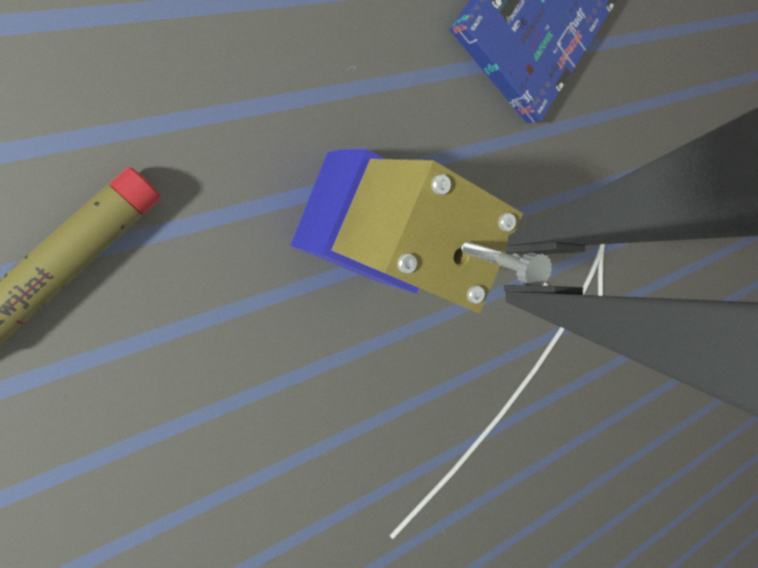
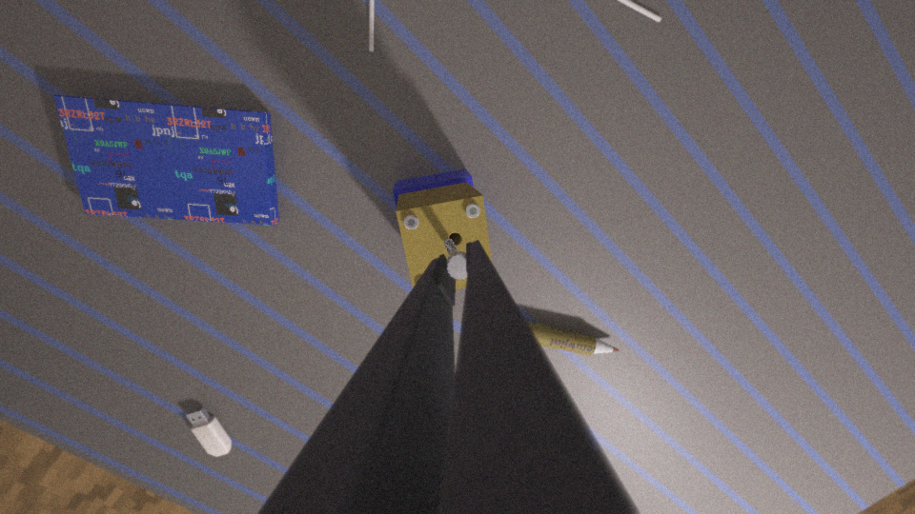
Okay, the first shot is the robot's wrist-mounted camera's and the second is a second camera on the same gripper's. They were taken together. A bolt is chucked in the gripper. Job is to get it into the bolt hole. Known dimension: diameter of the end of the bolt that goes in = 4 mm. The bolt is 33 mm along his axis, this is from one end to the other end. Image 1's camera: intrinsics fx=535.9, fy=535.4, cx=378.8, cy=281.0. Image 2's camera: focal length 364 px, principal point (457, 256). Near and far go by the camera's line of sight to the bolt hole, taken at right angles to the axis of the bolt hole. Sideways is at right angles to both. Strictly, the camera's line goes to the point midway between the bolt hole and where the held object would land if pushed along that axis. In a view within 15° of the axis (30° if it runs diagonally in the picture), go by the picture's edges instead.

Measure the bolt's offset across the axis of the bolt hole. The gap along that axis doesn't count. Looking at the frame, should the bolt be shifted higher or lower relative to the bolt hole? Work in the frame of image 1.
Lower

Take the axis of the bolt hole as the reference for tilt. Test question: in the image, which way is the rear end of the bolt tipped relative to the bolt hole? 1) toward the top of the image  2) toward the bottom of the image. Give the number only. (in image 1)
2

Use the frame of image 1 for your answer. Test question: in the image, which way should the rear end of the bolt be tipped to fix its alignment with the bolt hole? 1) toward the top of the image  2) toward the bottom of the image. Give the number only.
1

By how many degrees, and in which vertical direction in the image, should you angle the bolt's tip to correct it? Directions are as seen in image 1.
2° down
